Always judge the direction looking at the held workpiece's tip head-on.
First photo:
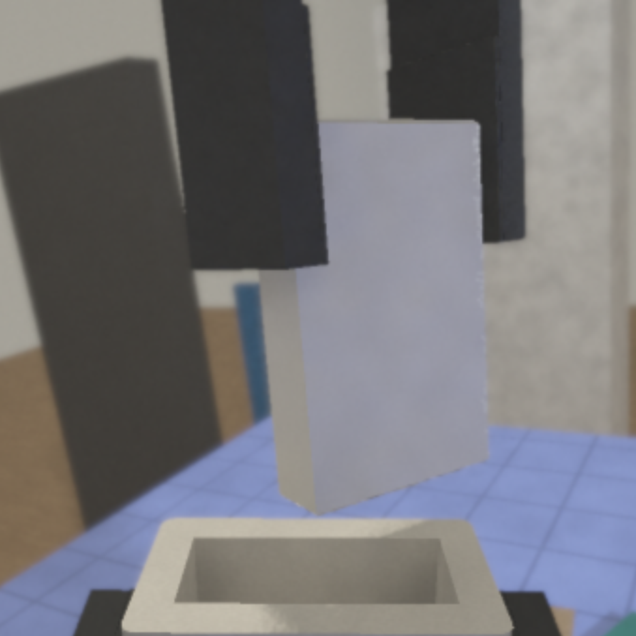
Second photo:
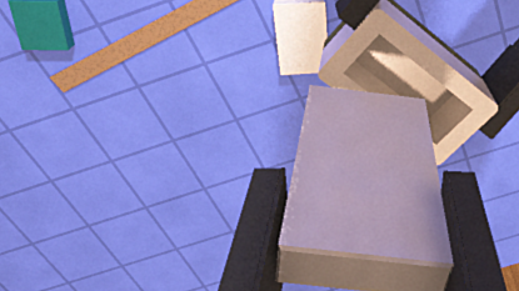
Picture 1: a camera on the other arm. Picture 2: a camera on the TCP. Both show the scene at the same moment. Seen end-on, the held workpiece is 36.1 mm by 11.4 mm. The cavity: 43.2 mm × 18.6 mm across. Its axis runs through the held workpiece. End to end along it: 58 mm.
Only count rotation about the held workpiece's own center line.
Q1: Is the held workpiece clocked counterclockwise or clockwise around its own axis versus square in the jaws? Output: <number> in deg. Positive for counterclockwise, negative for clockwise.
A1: +7.5
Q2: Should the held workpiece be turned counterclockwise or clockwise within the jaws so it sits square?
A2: clockwise
